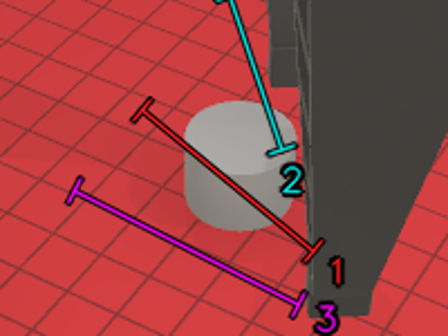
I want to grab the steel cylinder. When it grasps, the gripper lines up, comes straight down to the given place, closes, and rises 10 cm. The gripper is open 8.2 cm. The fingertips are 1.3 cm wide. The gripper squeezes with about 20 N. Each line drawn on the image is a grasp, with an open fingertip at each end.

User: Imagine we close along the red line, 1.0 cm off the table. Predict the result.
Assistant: It's held firmly, and lifts cleanly.
